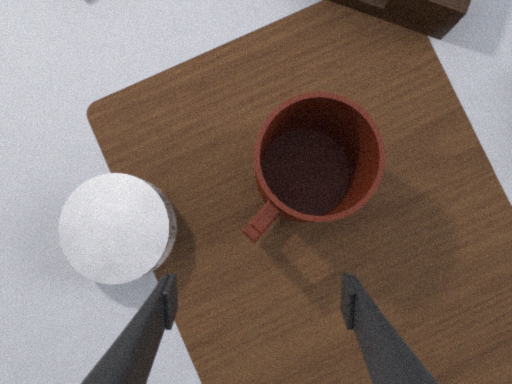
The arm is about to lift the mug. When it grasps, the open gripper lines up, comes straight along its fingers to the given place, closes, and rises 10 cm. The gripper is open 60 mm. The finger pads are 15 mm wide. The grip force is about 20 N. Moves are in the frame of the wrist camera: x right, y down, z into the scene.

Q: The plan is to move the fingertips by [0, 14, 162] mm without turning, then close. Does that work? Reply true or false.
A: false
